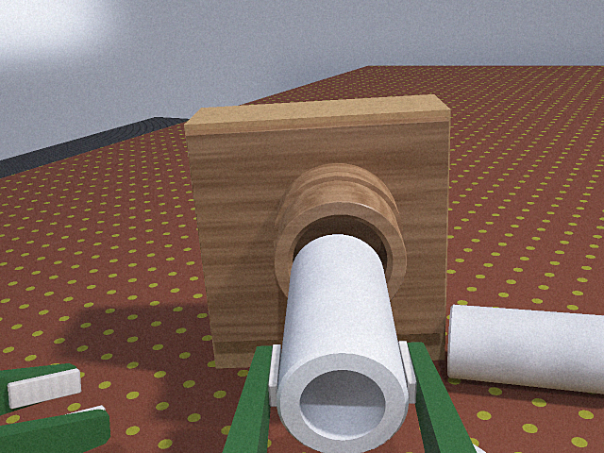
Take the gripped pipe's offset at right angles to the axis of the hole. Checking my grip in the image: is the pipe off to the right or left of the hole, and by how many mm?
Left, 1 mm
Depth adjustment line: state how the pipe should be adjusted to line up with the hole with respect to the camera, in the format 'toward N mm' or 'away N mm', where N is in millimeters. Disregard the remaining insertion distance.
toward 3 mm
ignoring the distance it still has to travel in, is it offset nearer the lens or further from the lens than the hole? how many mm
further from the lens, 3 mm
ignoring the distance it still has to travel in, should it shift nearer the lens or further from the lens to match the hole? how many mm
nearer the lens, 3 mm
